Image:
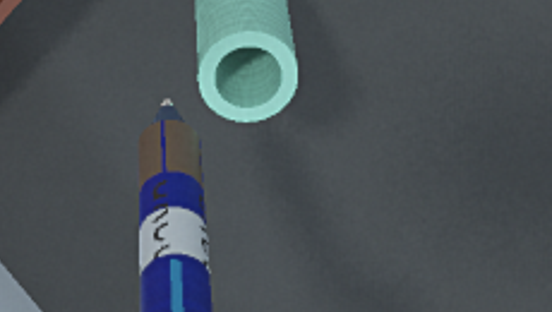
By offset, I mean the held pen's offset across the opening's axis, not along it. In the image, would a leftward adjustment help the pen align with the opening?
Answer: No
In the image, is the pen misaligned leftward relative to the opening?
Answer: Yes
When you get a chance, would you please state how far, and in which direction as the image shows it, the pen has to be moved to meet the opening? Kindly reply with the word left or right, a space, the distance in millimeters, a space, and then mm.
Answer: right 14 mm
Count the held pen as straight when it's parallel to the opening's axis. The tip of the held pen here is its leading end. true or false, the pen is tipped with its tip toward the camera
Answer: true
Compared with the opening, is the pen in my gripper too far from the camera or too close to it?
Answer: It's too far from the camera.
